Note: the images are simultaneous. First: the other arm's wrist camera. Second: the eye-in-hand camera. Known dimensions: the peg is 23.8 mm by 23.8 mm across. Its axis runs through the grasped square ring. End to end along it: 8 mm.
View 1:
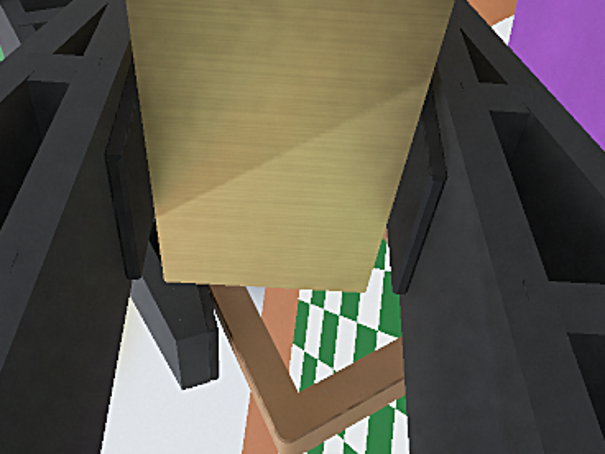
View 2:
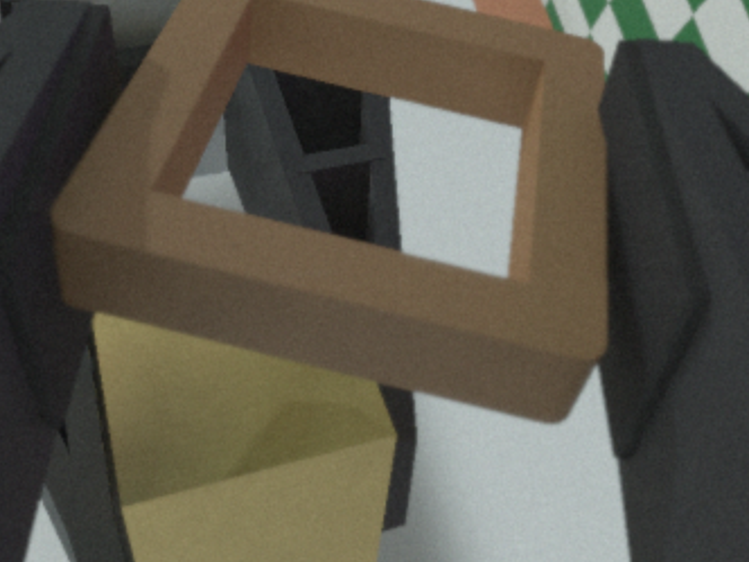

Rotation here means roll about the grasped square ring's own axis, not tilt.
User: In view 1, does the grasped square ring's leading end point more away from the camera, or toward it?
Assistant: toward
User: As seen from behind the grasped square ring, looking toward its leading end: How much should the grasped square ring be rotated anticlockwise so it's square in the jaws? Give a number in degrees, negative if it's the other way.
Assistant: 9
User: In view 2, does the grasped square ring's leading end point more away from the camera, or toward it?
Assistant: away
